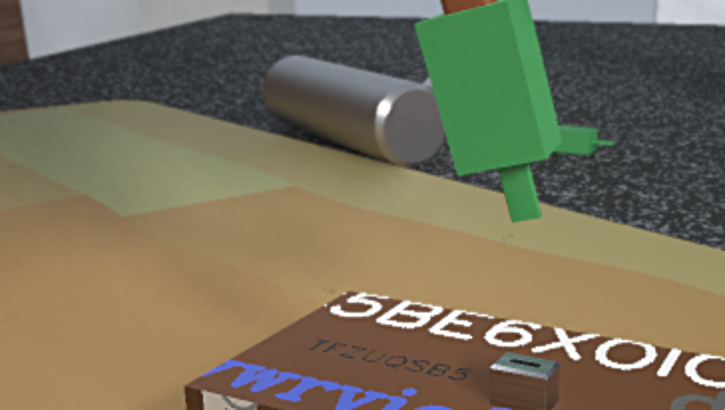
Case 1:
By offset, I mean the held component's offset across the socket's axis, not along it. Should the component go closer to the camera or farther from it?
Farther
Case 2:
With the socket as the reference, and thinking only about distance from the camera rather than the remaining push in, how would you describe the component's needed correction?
Further from the camera
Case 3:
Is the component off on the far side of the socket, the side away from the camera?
No
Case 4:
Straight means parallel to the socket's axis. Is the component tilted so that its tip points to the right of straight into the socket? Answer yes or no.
yes
